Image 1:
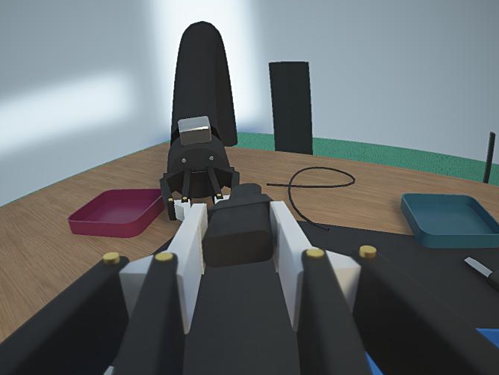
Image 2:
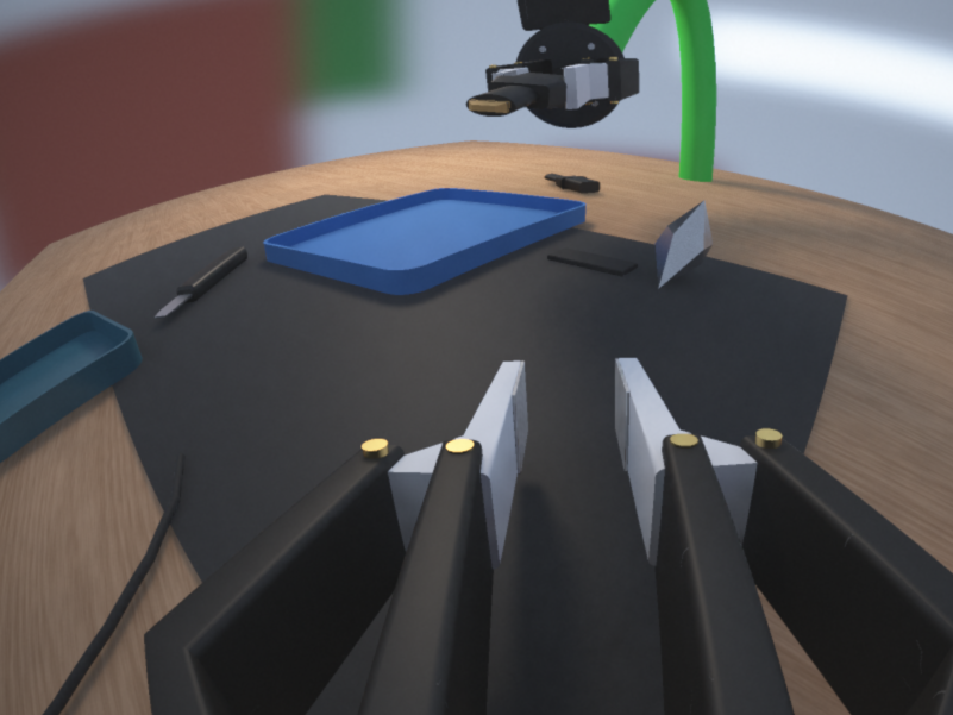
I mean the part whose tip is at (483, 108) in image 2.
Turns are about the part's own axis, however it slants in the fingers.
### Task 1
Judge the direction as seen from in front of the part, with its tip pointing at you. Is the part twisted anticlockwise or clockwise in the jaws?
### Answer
clockwise
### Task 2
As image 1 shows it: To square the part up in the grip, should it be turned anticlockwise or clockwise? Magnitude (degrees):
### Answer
clockwise, 9 degrees
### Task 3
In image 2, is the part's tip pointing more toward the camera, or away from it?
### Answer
toward
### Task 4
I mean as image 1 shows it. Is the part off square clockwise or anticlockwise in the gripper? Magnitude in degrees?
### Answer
anticlockwise, 9 degrees
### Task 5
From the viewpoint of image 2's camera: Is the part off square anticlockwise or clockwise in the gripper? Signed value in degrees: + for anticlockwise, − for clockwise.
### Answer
-9
